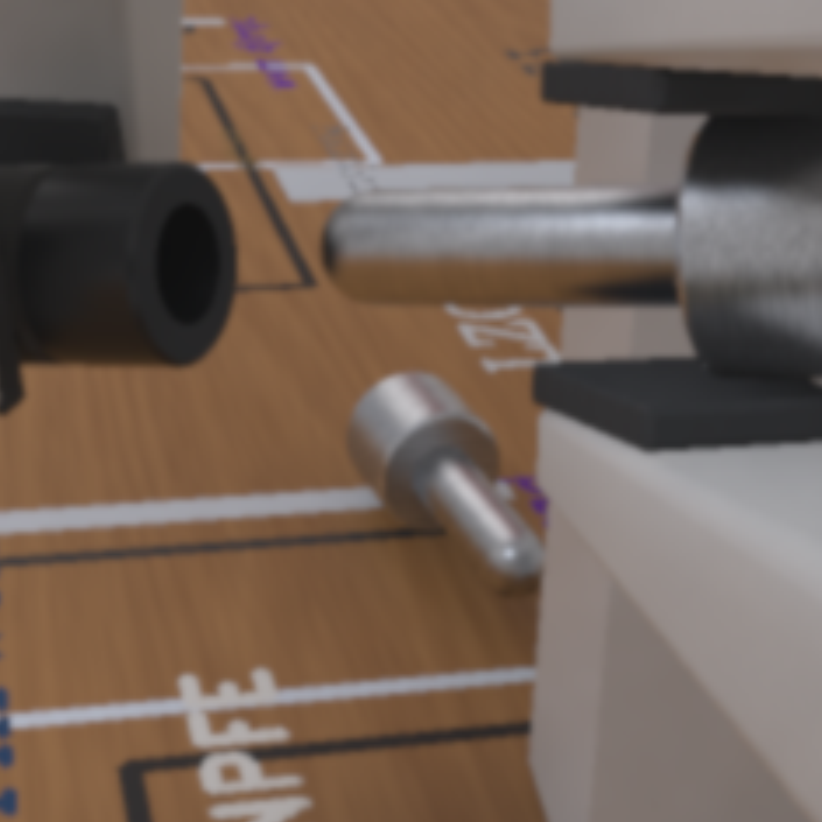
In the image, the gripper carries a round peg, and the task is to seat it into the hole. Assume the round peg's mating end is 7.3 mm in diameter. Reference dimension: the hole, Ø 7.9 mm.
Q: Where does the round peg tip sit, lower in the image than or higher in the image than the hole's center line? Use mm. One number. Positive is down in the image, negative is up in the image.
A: -0.9
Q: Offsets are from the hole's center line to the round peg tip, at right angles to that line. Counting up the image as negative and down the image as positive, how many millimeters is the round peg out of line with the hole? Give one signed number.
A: -0.9 mm
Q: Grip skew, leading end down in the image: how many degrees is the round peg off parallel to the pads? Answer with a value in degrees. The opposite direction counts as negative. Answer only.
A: 4.4
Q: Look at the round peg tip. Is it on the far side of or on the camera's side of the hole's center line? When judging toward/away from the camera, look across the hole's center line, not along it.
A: Far side
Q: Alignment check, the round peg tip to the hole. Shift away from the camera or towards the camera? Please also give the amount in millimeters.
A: Towards, 2.4 mm
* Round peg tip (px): [327, 247]
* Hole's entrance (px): [188, 263]
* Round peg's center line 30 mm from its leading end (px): [792, 244]
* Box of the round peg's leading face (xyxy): [314, 221, 339, 274]
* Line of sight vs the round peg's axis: 61.9 degrees
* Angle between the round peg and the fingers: 43.9 degrees
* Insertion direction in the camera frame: [-0.91, 0.03, 0.42]
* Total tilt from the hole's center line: 0.4 degrees
